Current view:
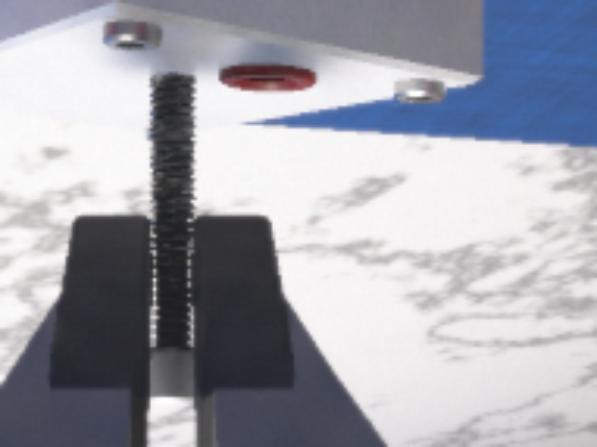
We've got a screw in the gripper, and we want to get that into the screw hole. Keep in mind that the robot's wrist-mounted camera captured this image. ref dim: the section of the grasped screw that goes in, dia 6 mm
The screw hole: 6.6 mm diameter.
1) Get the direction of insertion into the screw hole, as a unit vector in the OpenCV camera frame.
[0.04, -0.98, 0.20]
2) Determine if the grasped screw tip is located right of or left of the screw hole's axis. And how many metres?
Left, 0.0117 m
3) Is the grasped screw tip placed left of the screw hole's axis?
Yes
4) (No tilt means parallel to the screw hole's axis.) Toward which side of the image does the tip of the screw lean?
Left
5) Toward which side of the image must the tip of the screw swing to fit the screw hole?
Right
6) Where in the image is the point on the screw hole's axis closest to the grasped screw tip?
(267, 86)
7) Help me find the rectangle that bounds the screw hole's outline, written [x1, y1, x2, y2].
[240, 78, 293, 88]
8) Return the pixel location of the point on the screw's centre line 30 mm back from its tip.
(172, 327)
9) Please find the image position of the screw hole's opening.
(267, 83)
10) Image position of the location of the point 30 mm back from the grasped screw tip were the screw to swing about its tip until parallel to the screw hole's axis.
(161, 327)
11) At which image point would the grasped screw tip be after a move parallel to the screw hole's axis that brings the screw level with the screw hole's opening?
(172, 74)
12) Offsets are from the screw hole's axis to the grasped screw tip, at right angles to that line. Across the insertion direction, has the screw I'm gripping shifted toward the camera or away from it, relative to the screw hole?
It has shifted toward the camera.
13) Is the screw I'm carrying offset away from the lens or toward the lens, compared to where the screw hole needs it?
It's offset toward the lens.
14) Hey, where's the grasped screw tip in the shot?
(172, 76)
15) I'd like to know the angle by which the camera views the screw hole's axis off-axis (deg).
79°
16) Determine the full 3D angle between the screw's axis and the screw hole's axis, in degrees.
3°
